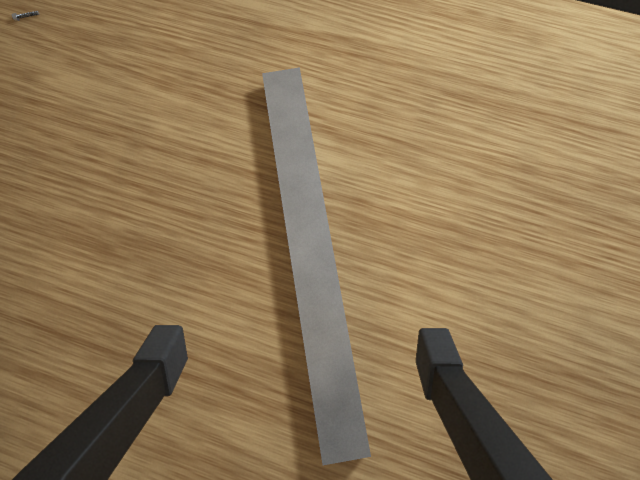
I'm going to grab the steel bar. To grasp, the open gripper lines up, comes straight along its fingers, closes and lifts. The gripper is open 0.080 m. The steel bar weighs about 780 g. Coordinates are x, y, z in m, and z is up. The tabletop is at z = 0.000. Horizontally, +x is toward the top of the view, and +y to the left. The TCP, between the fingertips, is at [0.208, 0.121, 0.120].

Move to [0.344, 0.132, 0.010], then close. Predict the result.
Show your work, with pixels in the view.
Open fingertips: [240, 144] and [356, 144]
Their height above the table: 0.010 m
Way in: clear.
The fingers overlap it by 0.011 m from their tips.
Width at the pads: 0.030 m
Once gripped, the pads press on it about 10° from head-on.
Weight: about 780 g
Center of mass: [310, 243]
That's more twist than the pads can resist.
Answer: It swings in the fingers, since they grip too far from its center of mass.

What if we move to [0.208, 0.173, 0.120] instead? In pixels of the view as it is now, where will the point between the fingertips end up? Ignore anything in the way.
[152, 344]

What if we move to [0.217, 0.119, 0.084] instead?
[310, 324]
